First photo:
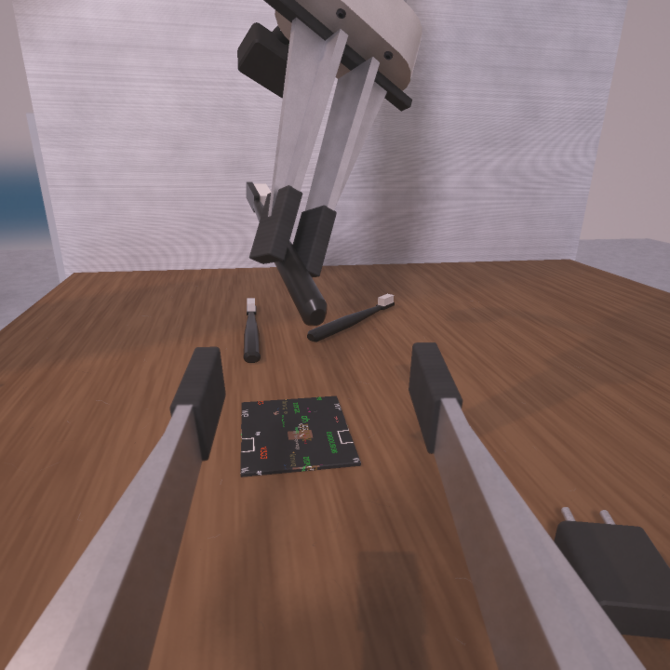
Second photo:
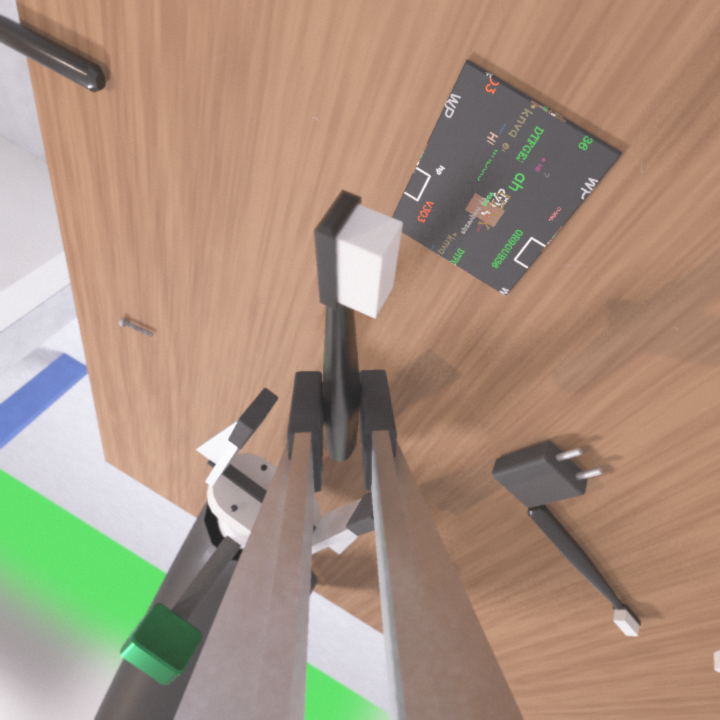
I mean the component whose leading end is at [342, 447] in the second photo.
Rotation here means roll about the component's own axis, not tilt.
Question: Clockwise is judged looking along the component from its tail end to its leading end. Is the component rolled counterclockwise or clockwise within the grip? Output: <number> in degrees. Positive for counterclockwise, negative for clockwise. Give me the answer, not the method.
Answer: -29

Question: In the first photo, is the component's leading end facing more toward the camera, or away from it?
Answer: toward

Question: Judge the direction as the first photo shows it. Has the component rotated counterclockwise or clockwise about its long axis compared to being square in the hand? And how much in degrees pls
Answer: 29° counterclockwise

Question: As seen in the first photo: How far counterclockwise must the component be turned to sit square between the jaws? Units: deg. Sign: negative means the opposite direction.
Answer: -29
